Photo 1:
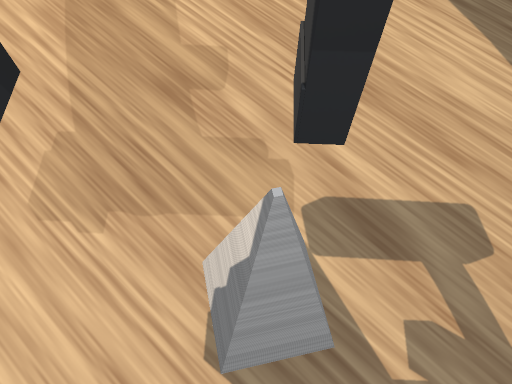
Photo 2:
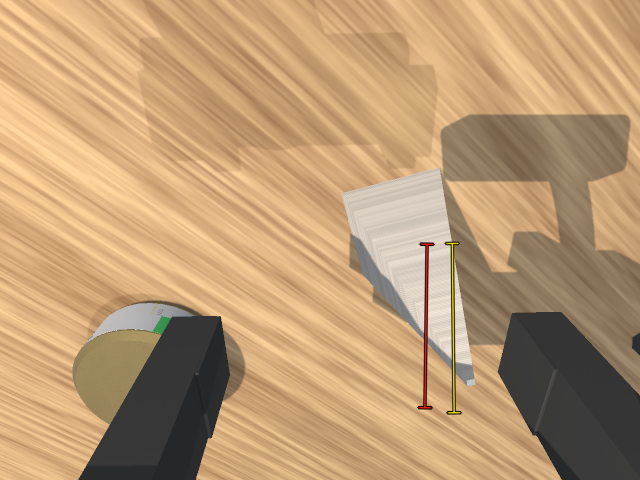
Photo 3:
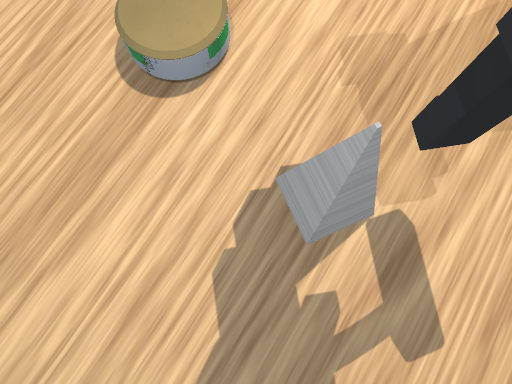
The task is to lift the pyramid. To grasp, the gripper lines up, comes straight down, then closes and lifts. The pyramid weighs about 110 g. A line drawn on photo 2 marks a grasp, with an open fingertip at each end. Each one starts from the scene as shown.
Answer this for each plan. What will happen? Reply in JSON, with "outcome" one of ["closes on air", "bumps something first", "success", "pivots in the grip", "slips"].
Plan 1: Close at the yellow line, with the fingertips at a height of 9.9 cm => {"outcome": "success"}
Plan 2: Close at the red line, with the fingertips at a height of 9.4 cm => {"outcome": "success"}
